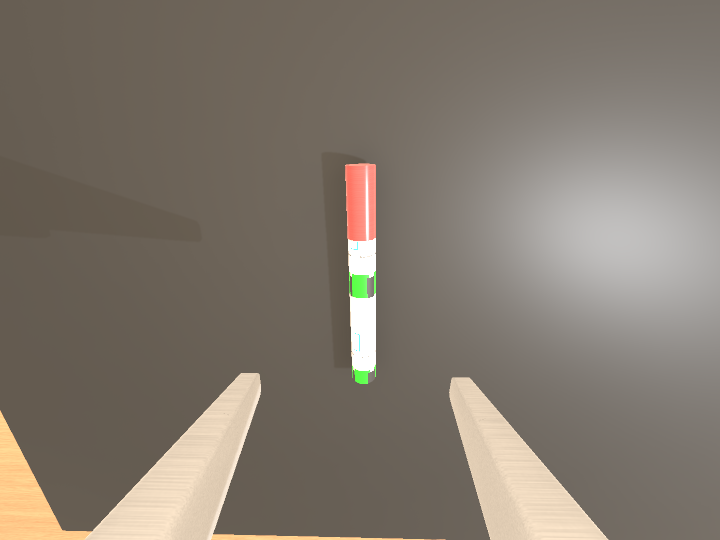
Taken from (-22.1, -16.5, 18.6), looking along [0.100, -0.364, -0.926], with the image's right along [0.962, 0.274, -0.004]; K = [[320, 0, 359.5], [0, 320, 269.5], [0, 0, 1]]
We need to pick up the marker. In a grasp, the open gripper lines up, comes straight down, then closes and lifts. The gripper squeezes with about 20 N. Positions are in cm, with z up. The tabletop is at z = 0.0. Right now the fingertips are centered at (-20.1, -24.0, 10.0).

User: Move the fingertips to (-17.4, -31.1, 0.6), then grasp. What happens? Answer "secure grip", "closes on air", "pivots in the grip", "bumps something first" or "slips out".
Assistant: secure grip
